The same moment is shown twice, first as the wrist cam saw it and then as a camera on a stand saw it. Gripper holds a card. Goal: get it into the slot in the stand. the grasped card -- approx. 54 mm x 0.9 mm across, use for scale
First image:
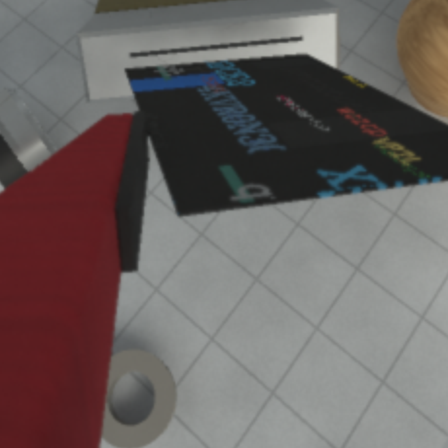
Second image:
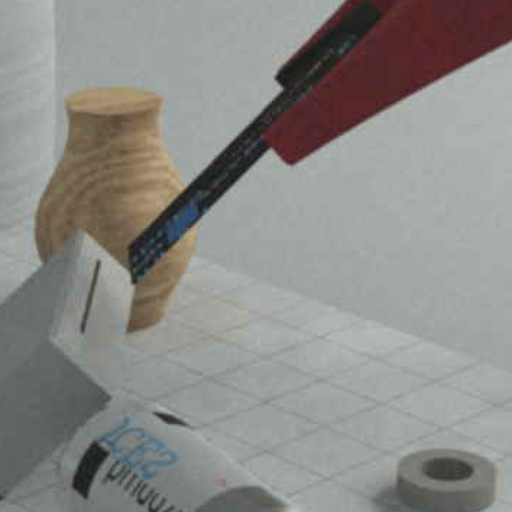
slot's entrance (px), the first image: (215,47)
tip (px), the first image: (217,61)
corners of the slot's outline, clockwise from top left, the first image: (131,52), (299,36), (300,41), (132,57)
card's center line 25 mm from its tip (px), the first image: (242,83)
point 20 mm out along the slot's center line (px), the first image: (219,61)
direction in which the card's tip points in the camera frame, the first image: [-0.19, -0.28, 0.94]
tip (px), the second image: (130,265)
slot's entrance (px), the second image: (90,294)
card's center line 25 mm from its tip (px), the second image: (194,200)
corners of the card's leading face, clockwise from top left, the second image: (127,247), (129,249), (132,285), (130,282)
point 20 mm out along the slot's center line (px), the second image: (141,247)
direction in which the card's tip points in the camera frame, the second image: [-0.69, 0.70, 0.16]
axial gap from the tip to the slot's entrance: 14 mm
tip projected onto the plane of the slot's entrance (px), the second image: (94,298)
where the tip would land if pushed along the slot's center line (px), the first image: (215,51)

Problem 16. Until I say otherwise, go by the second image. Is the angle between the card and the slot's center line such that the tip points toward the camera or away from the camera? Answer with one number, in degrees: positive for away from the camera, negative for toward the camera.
-10

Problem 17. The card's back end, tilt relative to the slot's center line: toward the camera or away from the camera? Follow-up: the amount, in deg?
10° away

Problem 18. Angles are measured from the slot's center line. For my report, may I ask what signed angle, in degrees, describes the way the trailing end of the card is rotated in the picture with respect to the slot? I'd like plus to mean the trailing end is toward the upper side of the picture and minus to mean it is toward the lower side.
+2°

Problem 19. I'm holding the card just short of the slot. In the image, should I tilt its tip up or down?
Up

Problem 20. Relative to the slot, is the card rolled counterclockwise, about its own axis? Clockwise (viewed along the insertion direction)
no

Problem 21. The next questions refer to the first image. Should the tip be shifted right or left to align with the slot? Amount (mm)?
0 mm

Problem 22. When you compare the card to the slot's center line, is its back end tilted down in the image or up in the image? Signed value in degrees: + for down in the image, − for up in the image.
-1
